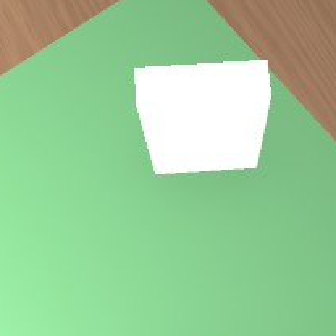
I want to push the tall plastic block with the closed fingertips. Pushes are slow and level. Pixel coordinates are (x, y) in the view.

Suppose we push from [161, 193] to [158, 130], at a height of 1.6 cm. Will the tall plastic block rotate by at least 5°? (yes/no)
yes
